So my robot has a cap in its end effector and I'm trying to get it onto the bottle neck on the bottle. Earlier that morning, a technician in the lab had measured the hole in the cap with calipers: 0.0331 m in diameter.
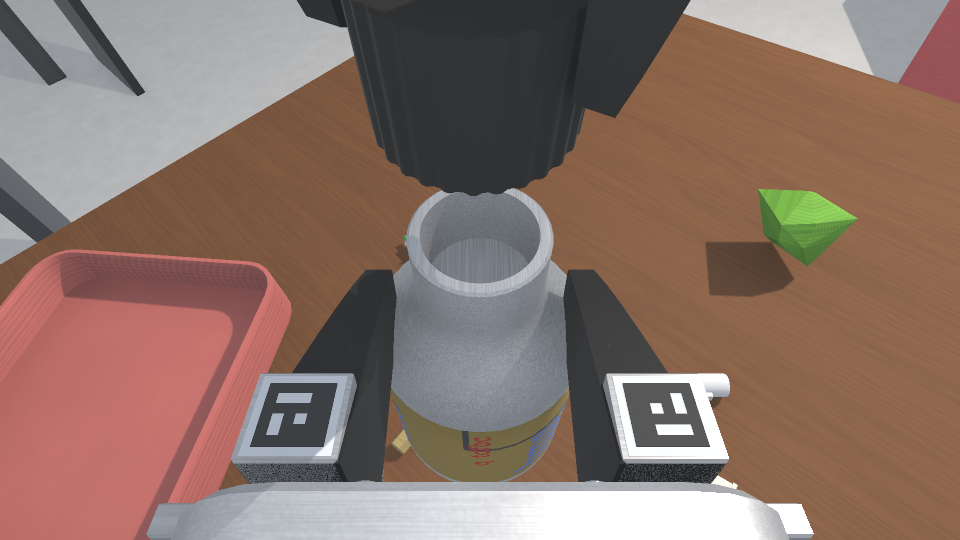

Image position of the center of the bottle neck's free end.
[480, 232]

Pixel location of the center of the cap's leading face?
[476, 111]

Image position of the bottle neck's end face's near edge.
[480, 292]

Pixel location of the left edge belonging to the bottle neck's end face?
[409, 233]

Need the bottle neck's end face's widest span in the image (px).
141 px

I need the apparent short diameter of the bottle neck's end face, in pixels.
111 px

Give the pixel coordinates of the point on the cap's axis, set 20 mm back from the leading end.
[475, 11]

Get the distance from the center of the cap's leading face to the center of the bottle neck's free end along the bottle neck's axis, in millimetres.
28.0 mm

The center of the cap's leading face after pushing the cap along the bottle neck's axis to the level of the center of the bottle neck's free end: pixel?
[477, 212]

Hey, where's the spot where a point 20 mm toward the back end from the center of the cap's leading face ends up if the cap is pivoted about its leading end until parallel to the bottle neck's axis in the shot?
[476, 3]

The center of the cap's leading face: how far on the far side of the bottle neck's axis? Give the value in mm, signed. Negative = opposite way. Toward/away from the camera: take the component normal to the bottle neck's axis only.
5.8

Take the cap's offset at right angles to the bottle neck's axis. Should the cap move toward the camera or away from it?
toward

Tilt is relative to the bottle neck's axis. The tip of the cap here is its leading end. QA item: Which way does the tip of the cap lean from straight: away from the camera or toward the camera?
The tip leans 5.5° away from the camera.

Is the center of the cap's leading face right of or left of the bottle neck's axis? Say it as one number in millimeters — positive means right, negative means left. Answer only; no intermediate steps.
-0.6
